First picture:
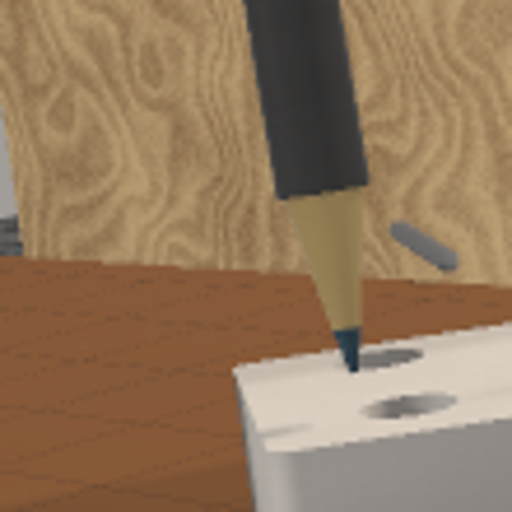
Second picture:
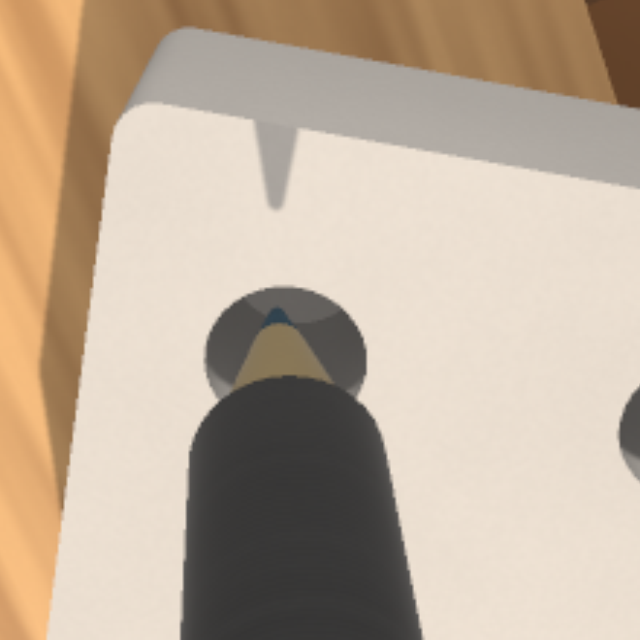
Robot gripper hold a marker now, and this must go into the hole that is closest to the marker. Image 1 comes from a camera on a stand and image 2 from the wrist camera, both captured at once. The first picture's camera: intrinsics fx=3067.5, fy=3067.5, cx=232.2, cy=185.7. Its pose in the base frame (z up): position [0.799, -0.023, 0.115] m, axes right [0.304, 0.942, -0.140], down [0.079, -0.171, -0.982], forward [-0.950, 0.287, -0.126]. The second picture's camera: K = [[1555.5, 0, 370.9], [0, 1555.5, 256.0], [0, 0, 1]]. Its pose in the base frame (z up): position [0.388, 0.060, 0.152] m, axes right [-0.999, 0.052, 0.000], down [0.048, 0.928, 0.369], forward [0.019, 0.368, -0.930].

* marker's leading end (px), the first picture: (354, 372)
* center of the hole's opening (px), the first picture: (408, 406)
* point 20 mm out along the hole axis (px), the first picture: (389, 267)
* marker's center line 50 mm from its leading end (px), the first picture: (294, 19)
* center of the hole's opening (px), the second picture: (285, 361)
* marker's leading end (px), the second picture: (276, 314)
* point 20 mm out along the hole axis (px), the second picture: (272, 473)
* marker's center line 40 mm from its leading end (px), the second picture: (296, 581)
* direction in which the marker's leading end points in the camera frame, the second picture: [-0.09, -0.36, 0.93]
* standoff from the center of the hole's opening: 6.3 mm
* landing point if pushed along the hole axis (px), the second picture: (280, 285)
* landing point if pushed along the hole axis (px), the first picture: (360, 416)
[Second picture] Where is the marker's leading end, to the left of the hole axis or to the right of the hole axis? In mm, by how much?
left, 1.3 mm
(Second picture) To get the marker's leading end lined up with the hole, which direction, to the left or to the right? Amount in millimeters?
right, 1.3 mm
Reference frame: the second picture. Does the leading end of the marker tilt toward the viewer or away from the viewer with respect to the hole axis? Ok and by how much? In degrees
away, 1.1°
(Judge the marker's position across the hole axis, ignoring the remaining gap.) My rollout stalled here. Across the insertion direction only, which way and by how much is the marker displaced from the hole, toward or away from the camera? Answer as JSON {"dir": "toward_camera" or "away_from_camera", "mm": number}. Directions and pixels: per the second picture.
{"dir": "toward_camera", "mm": 7.2}
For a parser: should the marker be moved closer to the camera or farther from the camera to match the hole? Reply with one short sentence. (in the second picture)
It should be moved farther from the camera.
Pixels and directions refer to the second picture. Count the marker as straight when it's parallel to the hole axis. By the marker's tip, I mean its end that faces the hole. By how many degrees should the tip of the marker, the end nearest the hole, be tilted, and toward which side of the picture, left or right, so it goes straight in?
4.8° to the right
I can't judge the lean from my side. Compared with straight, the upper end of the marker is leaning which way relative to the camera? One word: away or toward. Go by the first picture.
away
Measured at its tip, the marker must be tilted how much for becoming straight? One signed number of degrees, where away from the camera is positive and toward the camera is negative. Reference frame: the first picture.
+4.6°
